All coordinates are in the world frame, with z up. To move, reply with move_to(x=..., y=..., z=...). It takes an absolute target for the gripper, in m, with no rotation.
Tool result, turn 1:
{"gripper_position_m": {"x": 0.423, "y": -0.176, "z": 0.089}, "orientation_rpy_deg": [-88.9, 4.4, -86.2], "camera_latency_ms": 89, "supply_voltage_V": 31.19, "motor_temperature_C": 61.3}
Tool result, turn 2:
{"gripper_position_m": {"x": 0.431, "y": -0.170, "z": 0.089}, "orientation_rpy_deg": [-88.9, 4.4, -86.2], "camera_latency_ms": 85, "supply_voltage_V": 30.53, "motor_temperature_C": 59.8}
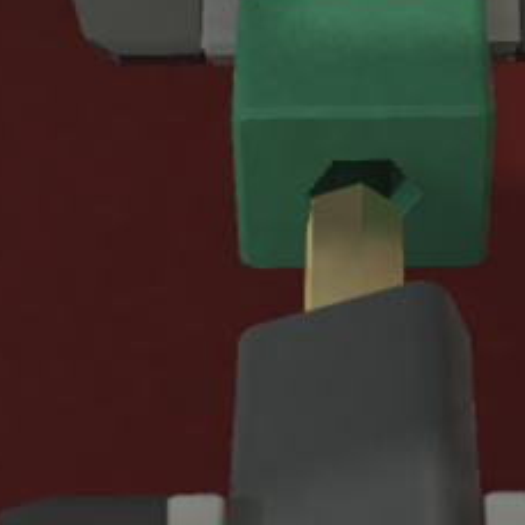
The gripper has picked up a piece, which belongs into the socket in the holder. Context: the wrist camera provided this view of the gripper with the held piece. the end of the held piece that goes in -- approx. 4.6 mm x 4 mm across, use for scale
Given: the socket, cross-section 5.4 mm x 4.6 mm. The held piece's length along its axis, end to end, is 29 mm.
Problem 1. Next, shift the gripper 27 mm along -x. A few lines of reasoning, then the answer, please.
Now at {"x": 0.431, "y": -0.170, "z": 0.089}
Move by {"x": -0.027, "y": 0.000, "z": 0.000}
x: 0.431 - 0.027 = 0.404
y: -0.170 + 0.000 = -0.170
z: 0.089 + 0.000 = 0.089
=> move_to(x=0.404, y=-0.170, z=0.089)
